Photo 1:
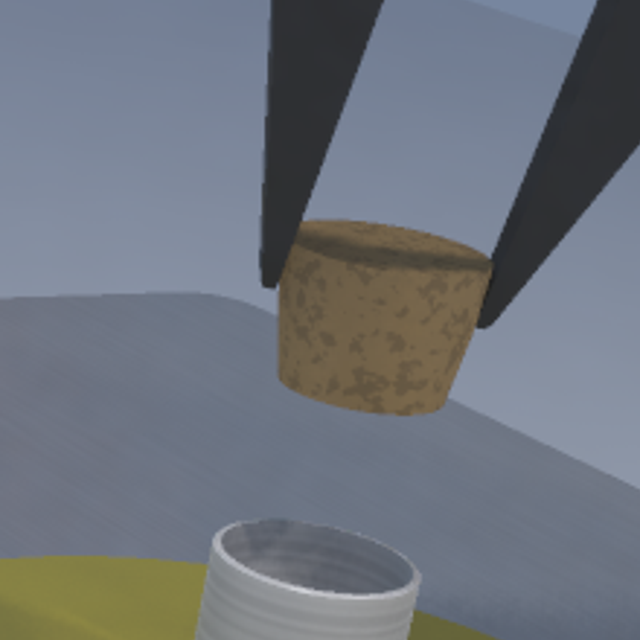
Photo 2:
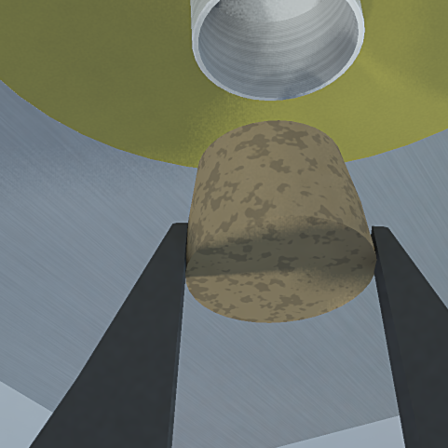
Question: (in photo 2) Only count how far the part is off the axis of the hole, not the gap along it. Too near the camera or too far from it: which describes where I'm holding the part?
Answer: Too far from it.

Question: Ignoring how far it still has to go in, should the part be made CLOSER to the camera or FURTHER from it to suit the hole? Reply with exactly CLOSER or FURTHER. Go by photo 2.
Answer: CLOSER

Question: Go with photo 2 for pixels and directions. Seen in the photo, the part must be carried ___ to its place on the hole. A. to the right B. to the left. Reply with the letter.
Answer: A

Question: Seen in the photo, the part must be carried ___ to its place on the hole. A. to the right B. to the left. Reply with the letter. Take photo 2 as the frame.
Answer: A

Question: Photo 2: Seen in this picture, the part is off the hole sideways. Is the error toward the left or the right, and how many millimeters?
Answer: Toward the left, 4 mm
